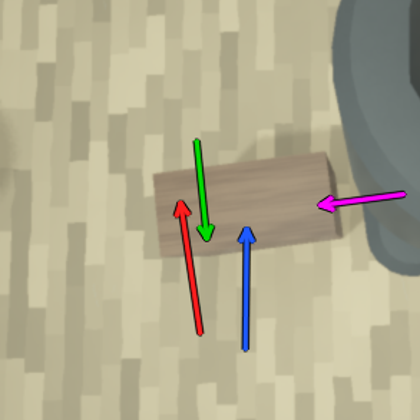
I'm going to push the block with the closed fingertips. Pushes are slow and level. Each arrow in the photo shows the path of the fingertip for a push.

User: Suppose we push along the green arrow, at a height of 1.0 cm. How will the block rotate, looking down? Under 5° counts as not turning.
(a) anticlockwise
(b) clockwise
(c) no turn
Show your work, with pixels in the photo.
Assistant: The push goes from [196, 141] to [206, 238].
In the photo, it goes mostly down.
The center of mass is at [260, 210]. Projected to the push's height, it's at [269, 213].
The push's line passes left of the center of mass.
Pushing down, left of the center of mass, turns it counterclockwise.
Answer: a
